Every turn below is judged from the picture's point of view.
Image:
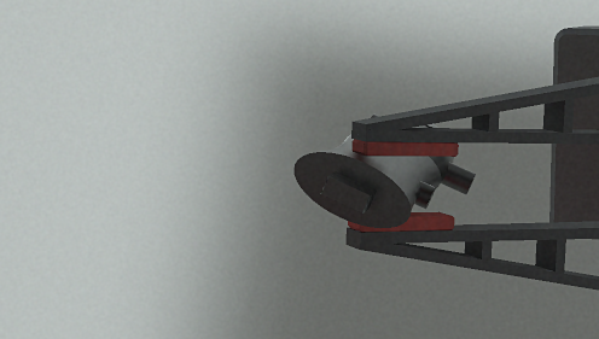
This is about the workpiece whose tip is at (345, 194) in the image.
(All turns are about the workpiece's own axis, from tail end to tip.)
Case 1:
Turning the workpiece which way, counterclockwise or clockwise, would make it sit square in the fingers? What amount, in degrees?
21° counterclockwise
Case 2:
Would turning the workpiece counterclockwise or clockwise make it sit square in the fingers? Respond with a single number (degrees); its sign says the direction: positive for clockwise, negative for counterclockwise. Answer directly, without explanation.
-21
